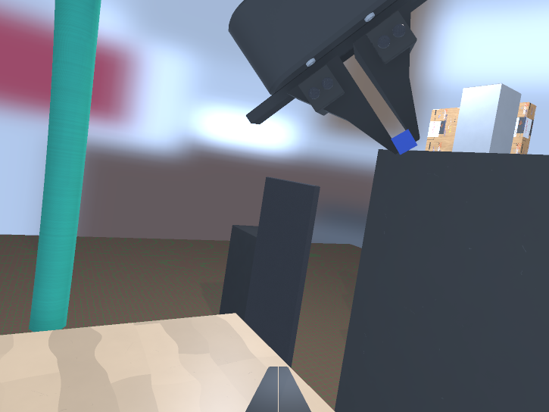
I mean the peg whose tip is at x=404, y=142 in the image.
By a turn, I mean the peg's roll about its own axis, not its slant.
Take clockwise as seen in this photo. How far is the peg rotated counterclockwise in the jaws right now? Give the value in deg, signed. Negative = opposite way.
-4

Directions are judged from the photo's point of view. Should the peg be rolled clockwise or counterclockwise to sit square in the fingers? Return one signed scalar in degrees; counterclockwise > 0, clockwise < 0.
4
